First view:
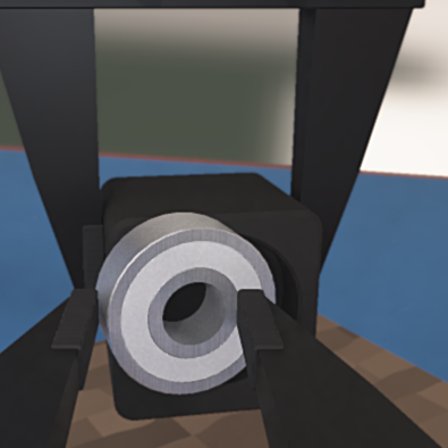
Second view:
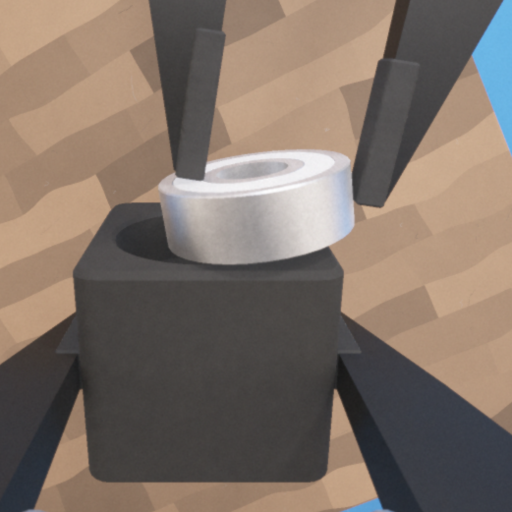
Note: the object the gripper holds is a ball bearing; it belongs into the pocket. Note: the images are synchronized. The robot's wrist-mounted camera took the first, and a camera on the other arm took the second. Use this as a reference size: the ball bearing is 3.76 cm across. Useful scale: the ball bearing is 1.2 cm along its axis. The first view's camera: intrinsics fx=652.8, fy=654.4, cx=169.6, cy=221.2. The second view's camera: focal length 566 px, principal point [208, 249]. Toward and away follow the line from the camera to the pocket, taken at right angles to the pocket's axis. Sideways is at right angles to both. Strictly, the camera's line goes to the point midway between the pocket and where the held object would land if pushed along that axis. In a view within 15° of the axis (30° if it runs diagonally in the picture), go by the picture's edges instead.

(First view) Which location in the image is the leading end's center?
[176, 292]

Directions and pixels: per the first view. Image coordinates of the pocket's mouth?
[221, 314]

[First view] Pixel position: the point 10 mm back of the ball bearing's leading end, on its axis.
[191, 309]

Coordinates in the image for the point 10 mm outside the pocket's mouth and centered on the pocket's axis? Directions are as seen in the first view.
[232, 332]

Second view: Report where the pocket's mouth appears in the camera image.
[204, 232]

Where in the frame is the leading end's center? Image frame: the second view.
[259, 229]

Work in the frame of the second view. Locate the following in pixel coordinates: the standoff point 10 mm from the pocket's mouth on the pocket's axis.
[204, 187]

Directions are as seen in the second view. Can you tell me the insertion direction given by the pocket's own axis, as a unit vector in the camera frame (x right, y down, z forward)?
[0.00, 0.95, 0.33]

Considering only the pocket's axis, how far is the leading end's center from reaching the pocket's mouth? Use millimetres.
3.0 mm

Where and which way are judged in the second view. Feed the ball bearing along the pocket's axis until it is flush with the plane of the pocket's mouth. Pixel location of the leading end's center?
[259, 243]

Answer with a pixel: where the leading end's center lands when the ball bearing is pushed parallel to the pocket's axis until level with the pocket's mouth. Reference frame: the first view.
[174, 287]

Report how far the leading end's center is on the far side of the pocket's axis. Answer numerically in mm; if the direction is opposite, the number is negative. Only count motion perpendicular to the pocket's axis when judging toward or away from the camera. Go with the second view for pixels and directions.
-6.9

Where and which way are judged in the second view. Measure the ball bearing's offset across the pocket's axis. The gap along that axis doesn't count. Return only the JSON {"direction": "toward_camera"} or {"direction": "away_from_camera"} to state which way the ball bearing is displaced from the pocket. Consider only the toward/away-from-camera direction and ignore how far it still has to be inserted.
{"direction": "toward_camera"}

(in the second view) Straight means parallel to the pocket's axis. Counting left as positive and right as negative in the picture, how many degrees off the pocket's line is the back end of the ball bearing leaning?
9°

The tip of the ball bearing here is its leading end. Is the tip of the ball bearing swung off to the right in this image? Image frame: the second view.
Yes.

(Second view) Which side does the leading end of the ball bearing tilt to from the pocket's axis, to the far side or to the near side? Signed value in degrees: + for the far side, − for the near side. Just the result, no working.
0

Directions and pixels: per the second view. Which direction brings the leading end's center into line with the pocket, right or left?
Left

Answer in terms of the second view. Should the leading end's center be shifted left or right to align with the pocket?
Left
